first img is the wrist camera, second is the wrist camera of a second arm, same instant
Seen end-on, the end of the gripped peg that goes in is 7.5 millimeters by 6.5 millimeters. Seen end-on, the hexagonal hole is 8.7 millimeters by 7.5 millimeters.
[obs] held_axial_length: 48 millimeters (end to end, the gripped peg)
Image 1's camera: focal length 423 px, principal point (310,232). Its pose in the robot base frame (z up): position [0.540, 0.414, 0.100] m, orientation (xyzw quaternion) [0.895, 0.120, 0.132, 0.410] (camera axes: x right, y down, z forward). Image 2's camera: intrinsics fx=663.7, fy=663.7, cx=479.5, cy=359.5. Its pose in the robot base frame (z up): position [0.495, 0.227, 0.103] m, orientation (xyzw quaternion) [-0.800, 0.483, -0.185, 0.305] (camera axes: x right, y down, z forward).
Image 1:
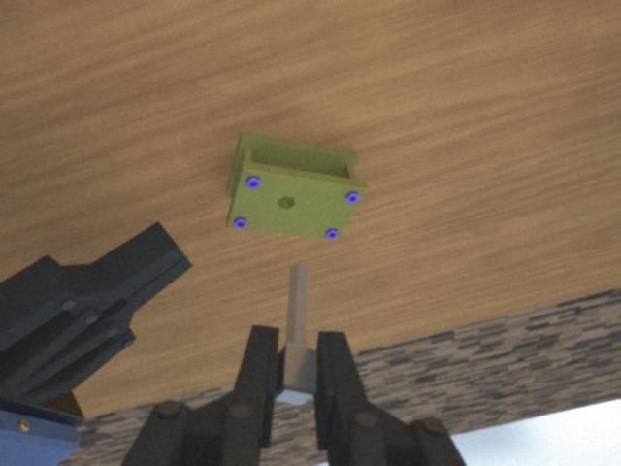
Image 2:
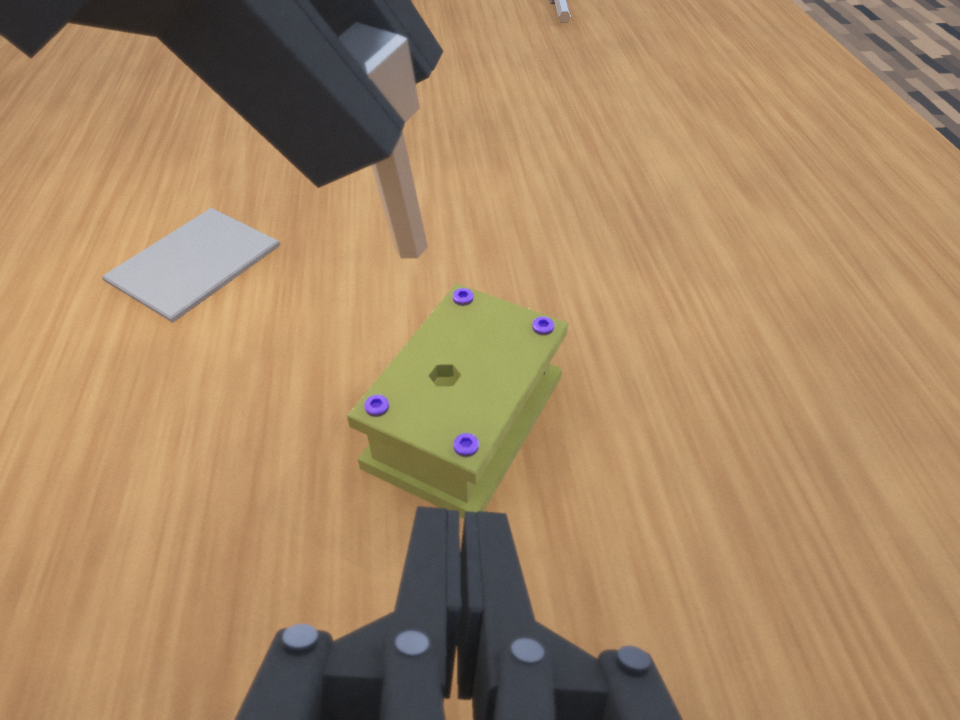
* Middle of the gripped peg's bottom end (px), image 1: (299,269)
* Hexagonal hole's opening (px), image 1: (286,202)
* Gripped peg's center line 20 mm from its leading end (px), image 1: (297,316)
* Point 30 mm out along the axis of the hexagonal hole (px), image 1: (293,257)
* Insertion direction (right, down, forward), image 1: [-0.14, -0.76, 0.63]
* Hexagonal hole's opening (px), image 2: (444,375)
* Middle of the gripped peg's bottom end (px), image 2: (411,248)
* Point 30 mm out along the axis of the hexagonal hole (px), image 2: (439,290)
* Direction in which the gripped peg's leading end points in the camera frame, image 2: [0.08, 0.55, 0.83]
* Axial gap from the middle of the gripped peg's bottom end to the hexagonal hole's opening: 40.6 mm
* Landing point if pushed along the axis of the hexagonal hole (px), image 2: (422,369)
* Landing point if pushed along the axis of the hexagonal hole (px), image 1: (288,192)

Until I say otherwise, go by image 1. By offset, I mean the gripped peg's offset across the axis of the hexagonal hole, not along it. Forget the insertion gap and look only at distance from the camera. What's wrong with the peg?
Too close to the camera.

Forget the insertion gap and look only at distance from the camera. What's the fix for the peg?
Move it away from the camera.

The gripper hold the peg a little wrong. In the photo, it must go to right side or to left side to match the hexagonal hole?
Left side

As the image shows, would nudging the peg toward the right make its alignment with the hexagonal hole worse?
Yes

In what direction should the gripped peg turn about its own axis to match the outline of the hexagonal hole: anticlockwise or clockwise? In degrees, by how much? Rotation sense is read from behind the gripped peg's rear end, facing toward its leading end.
5° anticlockwise

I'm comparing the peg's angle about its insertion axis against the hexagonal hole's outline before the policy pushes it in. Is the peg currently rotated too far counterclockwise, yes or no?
No.

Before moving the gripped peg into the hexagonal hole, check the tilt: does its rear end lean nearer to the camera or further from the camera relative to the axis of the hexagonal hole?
Nearer

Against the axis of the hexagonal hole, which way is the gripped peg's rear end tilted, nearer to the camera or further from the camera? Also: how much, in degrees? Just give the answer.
4° nearer

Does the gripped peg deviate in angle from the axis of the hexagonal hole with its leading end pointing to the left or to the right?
Right

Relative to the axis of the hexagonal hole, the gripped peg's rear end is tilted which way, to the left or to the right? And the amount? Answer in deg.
9° left

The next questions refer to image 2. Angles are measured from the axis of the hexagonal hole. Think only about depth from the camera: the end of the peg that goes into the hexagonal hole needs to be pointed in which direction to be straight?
Toward the camera

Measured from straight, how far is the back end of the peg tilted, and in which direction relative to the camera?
8°, toward the camera
